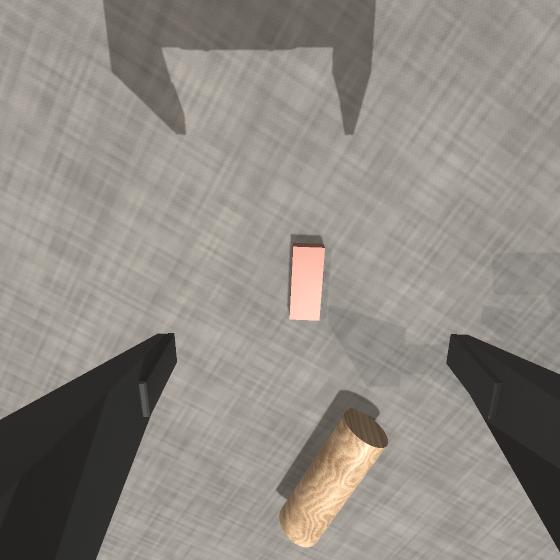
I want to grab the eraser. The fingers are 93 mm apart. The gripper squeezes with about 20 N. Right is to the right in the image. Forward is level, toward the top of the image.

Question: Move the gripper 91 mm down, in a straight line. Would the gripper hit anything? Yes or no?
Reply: No
